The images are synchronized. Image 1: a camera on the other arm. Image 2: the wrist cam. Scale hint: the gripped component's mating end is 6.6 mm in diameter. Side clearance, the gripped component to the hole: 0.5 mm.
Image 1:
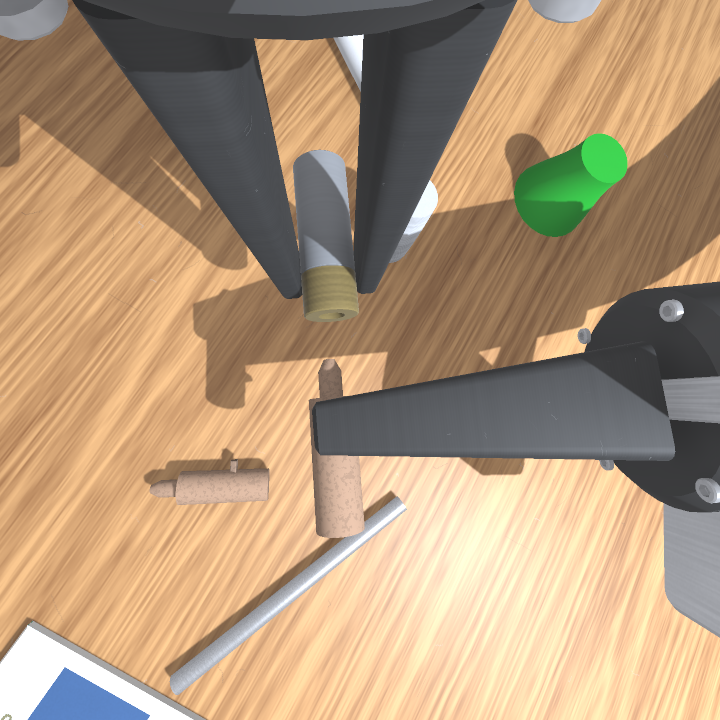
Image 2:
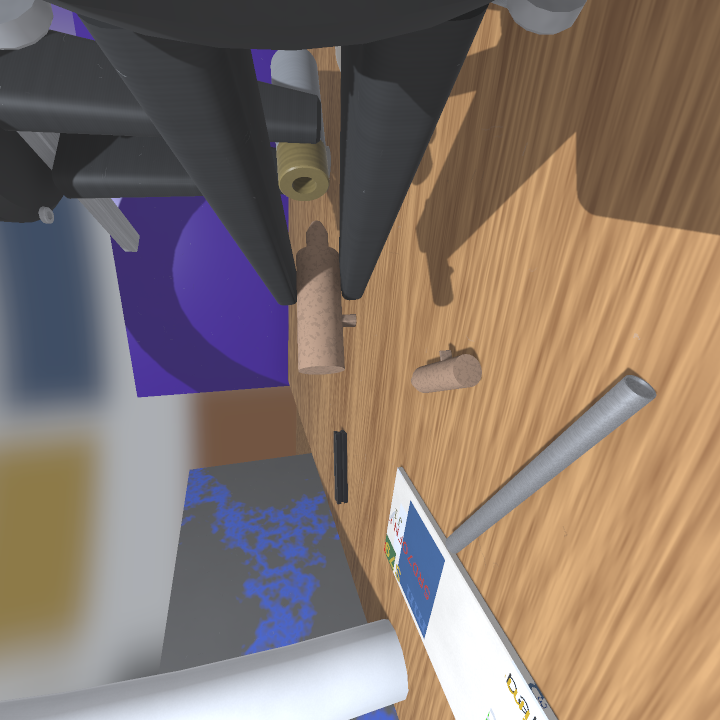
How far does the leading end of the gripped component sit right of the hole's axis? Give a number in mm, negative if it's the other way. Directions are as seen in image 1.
-1.8
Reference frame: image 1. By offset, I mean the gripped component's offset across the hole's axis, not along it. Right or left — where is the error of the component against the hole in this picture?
Left
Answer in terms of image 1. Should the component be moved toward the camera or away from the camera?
toward the camera
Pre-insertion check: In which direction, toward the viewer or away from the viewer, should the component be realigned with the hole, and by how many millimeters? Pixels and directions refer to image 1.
Toward the viewer, 2.9 mm
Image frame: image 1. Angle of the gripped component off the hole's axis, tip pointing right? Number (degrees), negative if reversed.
1
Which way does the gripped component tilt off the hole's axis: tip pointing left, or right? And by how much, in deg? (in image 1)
right, 1 degree
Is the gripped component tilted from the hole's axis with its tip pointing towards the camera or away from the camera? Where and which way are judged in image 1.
away
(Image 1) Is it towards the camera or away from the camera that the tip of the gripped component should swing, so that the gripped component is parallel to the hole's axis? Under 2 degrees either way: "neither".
towards
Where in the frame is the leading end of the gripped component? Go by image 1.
[328, 359]
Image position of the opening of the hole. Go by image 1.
[331, 316]
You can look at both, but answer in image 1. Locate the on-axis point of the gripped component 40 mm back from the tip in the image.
[339, 507]
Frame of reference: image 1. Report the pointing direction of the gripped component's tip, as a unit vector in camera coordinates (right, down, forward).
[-0.08, -0.98, 0.18]
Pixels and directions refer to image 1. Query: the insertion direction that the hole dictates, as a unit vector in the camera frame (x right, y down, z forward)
[-0.09, -0.99, 0.13]
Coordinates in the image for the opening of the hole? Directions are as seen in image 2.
[304, 185]
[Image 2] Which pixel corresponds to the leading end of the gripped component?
[316, 223]
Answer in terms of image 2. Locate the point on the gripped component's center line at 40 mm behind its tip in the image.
[321, 351]
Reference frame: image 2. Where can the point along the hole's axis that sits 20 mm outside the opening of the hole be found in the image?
[309, 244]
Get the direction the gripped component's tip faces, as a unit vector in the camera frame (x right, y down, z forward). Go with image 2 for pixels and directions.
[-0.05, -0.97, 0.23]
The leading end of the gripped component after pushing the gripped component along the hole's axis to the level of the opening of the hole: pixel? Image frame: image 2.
[313, 189]
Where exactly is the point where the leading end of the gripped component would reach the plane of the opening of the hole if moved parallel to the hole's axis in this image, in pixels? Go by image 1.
[325, 318]
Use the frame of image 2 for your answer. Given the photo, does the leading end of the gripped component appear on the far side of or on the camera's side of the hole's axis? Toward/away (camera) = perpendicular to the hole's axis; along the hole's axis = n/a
far side
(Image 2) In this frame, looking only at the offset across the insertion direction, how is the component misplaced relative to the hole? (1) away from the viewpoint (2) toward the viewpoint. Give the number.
1
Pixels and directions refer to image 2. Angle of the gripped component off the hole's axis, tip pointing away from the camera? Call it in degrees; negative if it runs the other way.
0
